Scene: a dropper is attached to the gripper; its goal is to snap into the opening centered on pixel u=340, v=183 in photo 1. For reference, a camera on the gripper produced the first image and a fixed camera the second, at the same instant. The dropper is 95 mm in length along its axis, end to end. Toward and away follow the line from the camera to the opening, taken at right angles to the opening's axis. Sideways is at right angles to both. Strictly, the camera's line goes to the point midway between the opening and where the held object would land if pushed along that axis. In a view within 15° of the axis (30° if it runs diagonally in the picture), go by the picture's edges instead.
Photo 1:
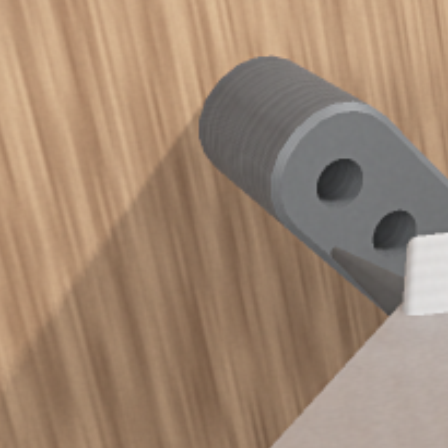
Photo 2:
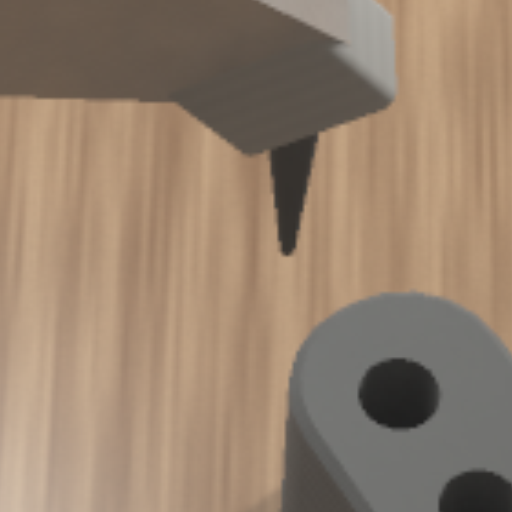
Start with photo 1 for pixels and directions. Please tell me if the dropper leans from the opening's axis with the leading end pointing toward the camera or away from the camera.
away
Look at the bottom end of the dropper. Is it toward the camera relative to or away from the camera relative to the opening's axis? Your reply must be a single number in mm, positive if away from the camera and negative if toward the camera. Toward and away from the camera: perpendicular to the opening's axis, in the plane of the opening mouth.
-10
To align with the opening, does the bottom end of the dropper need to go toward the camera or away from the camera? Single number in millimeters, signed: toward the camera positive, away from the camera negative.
-10
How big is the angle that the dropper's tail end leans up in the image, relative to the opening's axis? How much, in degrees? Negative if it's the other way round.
2
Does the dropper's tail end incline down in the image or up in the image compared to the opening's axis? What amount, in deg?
up, 2°
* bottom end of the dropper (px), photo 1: (335, 252)
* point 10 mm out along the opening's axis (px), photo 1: (368, 203)
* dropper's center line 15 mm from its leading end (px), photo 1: (383, 286)
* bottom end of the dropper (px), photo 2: (287, 249)
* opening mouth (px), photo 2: (399, 393)
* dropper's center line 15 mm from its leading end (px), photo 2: (291, 159)
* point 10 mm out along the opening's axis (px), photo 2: (404, 347)
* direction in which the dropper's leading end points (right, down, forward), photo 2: [-0.05, 0.55, 0.84]
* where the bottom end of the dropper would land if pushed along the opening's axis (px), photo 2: (280, 367)
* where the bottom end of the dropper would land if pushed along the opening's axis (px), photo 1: (267, 196)
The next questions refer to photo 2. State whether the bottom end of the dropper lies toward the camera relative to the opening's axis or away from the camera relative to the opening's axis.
away
